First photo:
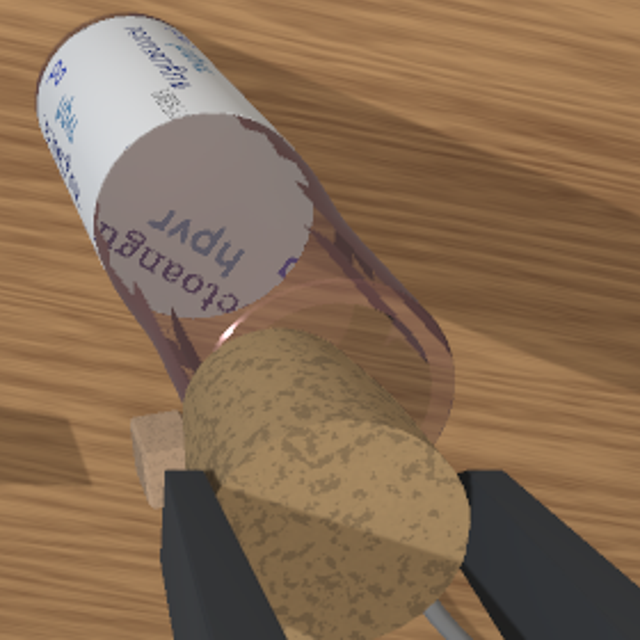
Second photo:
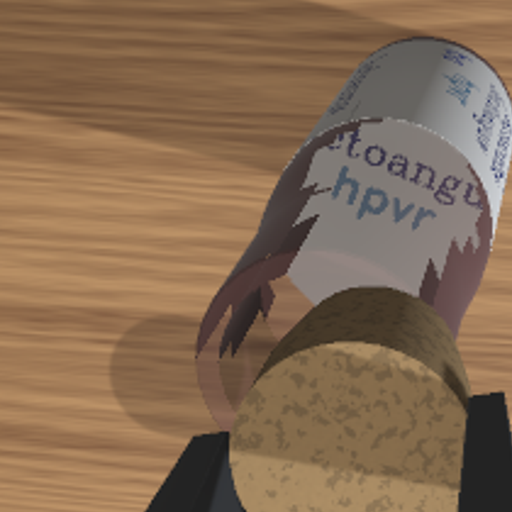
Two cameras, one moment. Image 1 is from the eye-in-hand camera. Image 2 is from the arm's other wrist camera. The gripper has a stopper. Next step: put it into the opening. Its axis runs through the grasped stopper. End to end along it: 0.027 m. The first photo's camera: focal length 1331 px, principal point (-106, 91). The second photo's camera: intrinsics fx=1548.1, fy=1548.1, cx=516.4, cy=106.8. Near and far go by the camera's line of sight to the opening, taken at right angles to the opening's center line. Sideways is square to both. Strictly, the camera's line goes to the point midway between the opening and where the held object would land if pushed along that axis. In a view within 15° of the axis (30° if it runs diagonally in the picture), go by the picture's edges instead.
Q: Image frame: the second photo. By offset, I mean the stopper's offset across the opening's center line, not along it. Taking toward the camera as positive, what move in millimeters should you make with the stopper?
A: -4 mm
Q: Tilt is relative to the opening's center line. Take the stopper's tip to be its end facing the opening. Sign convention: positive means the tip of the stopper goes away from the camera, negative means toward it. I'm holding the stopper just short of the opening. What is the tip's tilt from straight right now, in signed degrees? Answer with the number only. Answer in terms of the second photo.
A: 1.5
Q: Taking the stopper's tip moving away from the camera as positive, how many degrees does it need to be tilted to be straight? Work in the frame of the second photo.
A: -1.5°
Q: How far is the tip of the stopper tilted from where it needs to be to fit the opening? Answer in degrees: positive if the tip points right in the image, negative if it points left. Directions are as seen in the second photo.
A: -2.6°
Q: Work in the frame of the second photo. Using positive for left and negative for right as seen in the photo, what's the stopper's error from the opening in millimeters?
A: -7 mm
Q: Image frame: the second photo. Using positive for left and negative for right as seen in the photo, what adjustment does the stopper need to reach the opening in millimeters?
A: +7 mm
